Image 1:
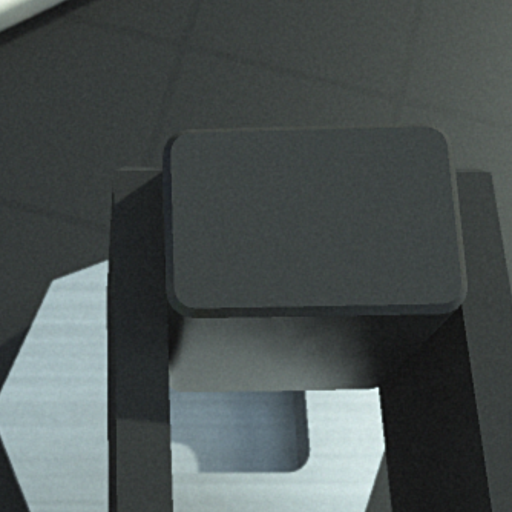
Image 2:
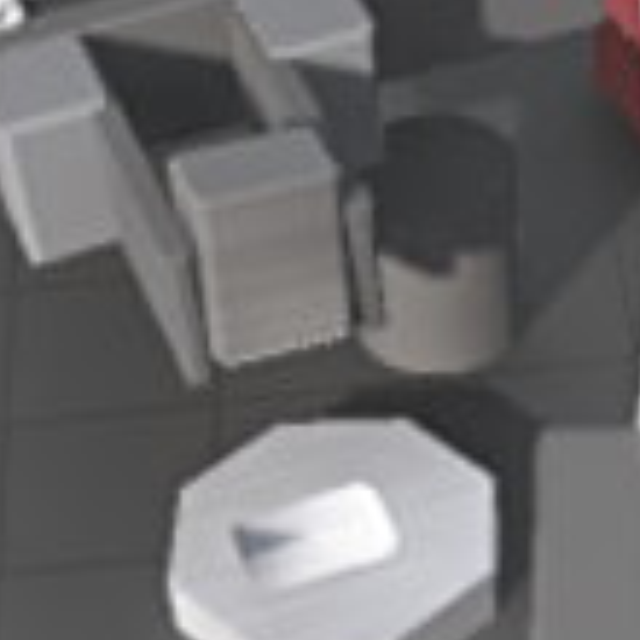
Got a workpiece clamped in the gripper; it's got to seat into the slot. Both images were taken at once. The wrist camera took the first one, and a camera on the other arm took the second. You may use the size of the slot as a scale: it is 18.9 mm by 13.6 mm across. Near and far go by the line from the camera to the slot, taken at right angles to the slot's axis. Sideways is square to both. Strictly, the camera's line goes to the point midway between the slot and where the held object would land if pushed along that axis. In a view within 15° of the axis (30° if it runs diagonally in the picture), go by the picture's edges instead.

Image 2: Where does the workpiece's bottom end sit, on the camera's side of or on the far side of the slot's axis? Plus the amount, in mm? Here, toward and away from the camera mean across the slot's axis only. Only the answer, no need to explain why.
Far side, 2 mm
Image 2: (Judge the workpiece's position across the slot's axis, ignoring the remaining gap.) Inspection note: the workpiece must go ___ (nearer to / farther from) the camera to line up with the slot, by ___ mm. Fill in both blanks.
Nearer to, 2 mm
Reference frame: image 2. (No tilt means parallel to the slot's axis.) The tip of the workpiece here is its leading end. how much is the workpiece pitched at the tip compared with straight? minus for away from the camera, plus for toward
+6°
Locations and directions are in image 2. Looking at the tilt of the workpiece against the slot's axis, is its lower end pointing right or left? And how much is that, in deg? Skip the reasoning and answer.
Left, 2°
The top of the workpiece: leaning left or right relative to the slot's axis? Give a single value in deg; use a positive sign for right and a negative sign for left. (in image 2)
2
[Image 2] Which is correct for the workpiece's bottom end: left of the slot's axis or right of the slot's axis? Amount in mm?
0 mm
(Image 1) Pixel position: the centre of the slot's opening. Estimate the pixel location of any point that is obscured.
[219, 410]
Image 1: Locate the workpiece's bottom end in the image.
[271, 317]
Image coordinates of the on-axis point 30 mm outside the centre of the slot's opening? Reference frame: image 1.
[265, 300]
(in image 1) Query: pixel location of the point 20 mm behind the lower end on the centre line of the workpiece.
[310, 221]
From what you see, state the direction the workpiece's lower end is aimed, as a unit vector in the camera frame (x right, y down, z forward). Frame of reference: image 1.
[0.05, 0.27, 0.96]
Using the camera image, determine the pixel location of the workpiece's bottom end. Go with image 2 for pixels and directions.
[273, 325]
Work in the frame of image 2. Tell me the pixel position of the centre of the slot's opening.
[313, 537]
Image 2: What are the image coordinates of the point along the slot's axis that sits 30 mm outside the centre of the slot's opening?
[282, 352]
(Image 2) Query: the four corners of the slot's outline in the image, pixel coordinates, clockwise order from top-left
[225, 525], [366, 481], [402, 549], [258, 596]
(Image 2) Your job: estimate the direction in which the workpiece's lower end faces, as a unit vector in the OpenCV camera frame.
[0.04, 0.72, 0.69]
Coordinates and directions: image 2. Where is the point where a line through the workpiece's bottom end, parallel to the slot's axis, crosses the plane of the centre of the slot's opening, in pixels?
[307, 525]
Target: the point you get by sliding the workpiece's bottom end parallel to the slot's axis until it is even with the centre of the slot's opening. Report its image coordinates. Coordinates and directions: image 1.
[219, 431]
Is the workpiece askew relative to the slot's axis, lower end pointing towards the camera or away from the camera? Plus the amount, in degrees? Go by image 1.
Away, 7°
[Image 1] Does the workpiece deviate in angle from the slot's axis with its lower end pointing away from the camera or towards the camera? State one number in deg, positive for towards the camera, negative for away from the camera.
-7
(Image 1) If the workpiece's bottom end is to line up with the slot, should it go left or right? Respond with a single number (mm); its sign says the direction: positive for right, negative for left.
-1
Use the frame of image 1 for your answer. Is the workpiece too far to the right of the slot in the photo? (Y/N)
Y
